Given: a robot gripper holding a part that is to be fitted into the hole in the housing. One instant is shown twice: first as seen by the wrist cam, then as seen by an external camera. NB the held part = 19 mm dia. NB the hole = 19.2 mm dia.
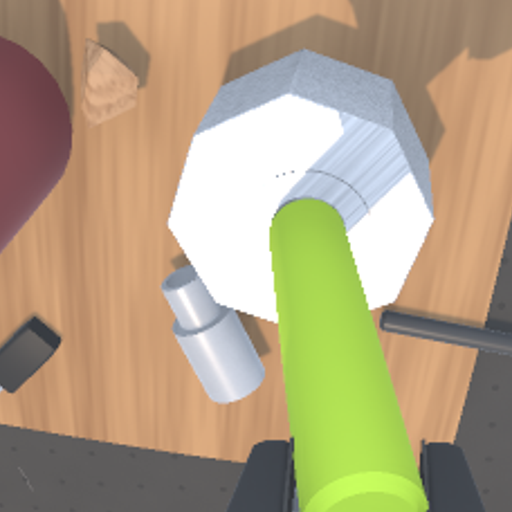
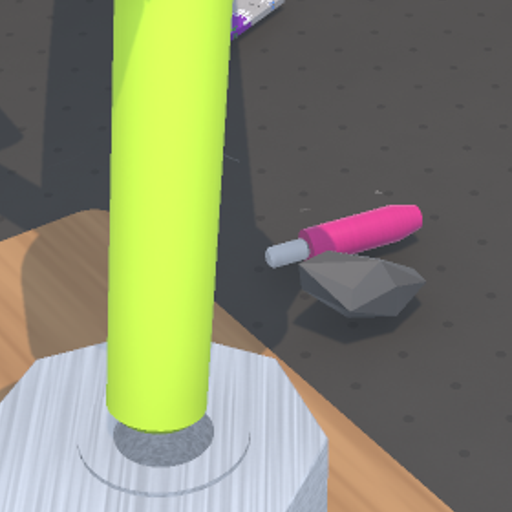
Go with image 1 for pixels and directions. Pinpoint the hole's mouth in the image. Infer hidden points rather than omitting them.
[307, 230]
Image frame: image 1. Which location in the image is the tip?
[306, 231]
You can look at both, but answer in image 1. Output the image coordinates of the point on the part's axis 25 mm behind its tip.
[315, 277]
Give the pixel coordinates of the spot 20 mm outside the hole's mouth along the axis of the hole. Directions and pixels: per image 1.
[300, 270]
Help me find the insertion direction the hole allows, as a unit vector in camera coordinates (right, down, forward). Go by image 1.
[0.06, -0.53, 0.85]
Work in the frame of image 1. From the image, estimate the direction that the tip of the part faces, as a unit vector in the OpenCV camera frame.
[-0.11, -0.47, 0.87]
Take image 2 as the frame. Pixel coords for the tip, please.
[156, 412]
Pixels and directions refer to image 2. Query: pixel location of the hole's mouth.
[163, 432]
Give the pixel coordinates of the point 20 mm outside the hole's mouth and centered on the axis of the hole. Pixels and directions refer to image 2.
[157, 350]
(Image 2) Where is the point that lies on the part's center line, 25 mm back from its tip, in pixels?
[161, 295]
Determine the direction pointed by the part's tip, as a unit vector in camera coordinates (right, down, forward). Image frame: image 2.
[-0.08, 0.83, 0.55]
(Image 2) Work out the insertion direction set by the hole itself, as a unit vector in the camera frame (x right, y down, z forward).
[0.01, 0.73, 0.68]
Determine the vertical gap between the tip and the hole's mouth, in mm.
4 mm
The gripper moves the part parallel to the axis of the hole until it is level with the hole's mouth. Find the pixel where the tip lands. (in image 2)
[157, 427]
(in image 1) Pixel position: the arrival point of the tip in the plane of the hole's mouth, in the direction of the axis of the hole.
[307, 223]
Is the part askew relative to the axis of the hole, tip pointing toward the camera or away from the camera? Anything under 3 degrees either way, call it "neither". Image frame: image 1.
Away
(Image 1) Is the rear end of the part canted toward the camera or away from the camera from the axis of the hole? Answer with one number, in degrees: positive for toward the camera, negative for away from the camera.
5
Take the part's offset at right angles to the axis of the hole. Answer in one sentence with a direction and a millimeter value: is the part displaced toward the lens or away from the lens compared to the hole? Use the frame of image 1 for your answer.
It is displaced 2 mm toward the lens.
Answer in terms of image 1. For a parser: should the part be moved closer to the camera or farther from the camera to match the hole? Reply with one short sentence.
It should be moved farther from the camera.
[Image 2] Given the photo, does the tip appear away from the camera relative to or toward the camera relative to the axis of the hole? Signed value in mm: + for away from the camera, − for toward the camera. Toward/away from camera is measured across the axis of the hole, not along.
2
